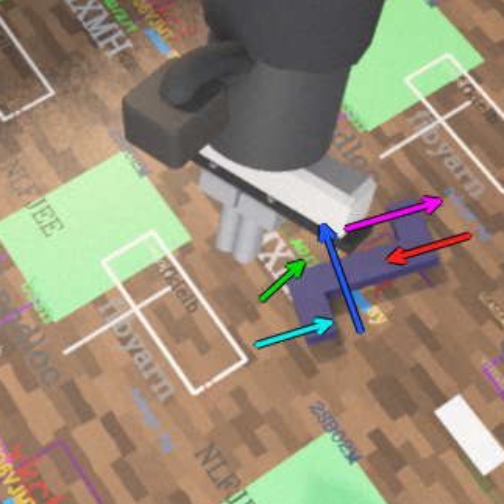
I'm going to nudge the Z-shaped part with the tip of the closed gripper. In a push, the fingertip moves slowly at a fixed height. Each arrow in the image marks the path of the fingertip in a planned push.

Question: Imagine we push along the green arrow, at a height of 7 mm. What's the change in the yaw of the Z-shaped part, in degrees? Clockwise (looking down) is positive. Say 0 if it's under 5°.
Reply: 14
